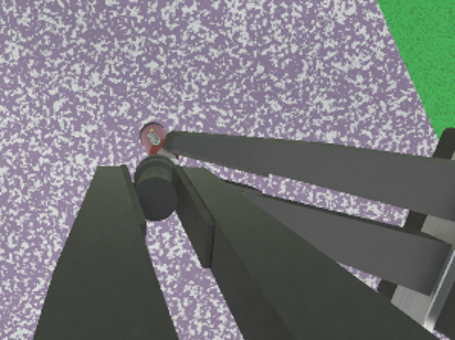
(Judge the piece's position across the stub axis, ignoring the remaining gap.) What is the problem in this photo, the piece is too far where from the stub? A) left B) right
A
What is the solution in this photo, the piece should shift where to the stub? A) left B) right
B
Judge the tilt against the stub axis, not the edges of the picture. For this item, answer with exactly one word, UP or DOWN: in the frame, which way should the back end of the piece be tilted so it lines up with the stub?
DOWN
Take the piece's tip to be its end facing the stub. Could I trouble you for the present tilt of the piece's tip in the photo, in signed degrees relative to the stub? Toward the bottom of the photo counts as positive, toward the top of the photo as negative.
+7°
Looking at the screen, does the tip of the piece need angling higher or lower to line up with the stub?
Higher
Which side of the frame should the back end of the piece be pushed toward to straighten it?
Right
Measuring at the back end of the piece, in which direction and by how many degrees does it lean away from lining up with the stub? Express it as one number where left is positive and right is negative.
+6°
